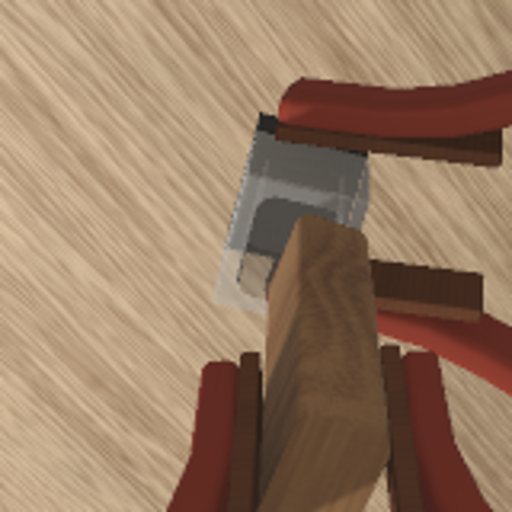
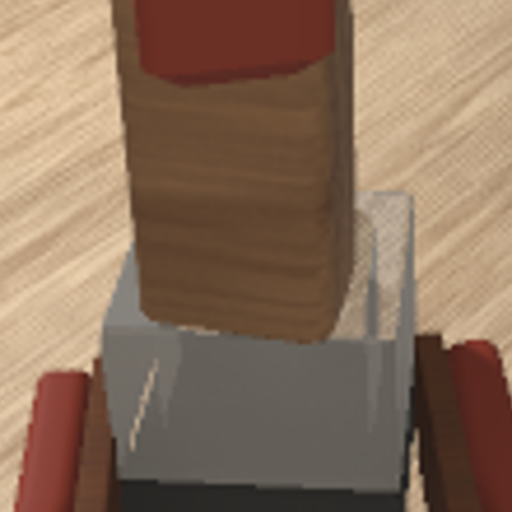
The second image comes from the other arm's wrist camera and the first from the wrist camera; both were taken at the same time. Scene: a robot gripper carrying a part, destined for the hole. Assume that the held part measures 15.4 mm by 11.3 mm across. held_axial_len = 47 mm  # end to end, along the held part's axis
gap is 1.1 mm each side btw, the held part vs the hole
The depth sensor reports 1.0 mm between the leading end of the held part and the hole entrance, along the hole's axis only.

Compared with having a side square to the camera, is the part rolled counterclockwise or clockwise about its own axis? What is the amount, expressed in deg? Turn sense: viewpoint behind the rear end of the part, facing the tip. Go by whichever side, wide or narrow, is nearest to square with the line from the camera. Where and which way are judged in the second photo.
Clockwise, 18.0 deg

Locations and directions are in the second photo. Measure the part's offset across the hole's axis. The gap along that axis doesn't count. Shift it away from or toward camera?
Away

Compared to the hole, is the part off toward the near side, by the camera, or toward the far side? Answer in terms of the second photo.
Toward the near side, 4 mm.

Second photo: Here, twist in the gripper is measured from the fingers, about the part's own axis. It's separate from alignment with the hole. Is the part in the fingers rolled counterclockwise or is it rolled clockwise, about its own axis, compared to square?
Clockwise

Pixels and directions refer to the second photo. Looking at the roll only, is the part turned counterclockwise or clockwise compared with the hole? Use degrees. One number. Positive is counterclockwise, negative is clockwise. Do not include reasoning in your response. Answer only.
-6.4

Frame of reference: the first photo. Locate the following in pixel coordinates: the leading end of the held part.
(318, 265)

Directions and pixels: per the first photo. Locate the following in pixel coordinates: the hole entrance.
(289, 253)

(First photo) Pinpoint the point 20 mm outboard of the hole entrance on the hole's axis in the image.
(281, 330)

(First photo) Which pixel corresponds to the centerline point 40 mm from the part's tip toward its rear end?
(322, 440)

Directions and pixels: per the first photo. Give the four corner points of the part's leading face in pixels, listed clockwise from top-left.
(301, 210), (371, 233), (334, 318), (264, 296)

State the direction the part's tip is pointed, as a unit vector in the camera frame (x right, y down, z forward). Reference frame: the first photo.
[-0.08, -0.29, 0.95]

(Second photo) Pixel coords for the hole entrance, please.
(264, 255)

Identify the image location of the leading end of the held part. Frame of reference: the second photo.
(250, 281)

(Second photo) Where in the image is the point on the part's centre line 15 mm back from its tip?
(241, 127)

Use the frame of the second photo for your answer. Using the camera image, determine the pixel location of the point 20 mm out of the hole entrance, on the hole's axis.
(248, 44)

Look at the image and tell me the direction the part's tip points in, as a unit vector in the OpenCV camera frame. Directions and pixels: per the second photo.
[0.00, 0.89, 0.47]

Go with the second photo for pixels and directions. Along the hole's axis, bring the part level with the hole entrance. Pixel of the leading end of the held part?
(251, 292)

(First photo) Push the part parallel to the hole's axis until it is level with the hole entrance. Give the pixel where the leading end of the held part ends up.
(318, 261)

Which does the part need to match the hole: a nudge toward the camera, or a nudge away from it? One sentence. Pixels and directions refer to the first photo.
It needs a nudge toward the camera.

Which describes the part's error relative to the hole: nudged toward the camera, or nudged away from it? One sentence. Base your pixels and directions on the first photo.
It's nudged away from the camera.
